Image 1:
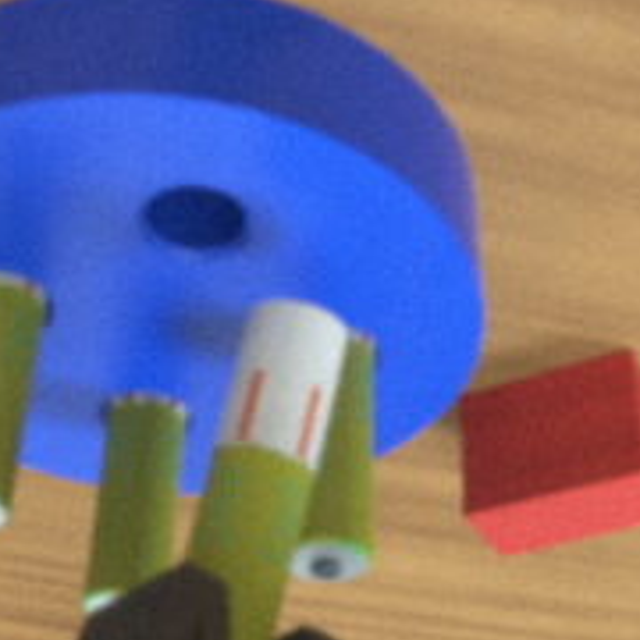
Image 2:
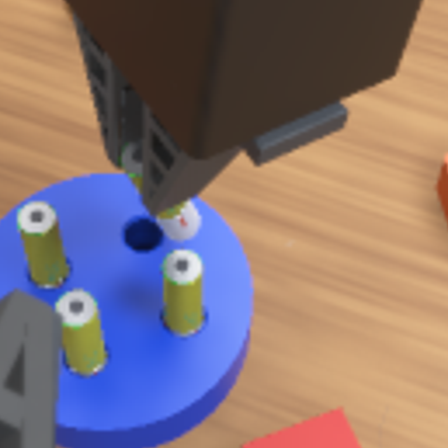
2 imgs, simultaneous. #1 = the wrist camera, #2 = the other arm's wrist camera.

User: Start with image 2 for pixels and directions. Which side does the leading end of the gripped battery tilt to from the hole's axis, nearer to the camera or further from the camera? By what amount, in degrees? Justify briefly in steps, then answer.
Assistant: Leading end at (181, 223)
30 mm back along its center line: (154, 180)
If it were straight, that would be at (180, 162)
The difference has a component of 13.6 px nearer to the camera
At about 3.29 px/mm, that's 13.6 / 3.29 = 4.1 mm
Its back end leans asin(4.1 / 30) = 8° that way, so its leading end points further from the camera
Answer: Further, 8 degrees
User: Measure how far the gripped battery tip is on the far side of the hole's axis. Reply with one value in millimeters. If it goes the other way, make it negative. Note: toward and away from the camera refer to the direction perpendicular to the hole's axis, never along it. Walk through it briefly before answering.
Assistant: Image 2: leading end at (181, 223), hole at (143, 233)
Image 1: leading end at (298, 322), hole at (195, 225)
Let g be the gap along the axis, d the offset away from image 2's camera, and s the offset to the right in image 2
s ≈ 10.9 mm
In image 2 it looks 1.8 mm out along the axis: 0.51 g + 0.86 d - 0.03 s = 1.8
In image 1 it looks 9.0 mm out along the axis: 0.76 g - 0.61 d - 0.21 s = 9.0
Solving: g = 11.4 mm, d = -4.3 mm
Answer: -4.3
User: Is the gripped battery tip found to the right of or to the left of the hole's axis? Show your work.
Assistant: Leading end at (181, 223), hole at (143, 233)
Gap along the axis ≈ 11.4 mm
Pushed straight in, it lands at (182, 244)
Its miss has a component of 38.4 px to the right
Scale that way ≈ 3.51 px/mm
Offset = 38.4 / 3.51 = 10.9 mm
Answer: Right
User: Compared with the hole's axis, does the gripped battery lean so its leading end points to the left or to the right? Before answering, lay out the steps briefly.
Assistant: Leading end at (181, 223)
30 mm back along its center line: (154, 180)
If it were straight, that would be at (180, 162)
The difference has a component of 26.2 px to the left
At about 3.95 px/mm, that's 26.2 / 3.95 = 6.6 mm
Its back end leans asin(6.6 / 30) = 13° that way, so its leading end points to the right
Answer: Right
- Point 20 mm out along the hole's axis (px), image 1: (180, 376)
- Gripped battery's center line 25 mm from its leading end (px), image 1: (241, 546)
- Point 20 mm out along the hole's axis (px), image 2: (140, 196)
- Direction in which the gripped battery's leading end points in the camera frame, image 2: [0.24, 0.38, 0.89]
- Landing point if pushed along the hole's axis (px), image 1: (301, 238)
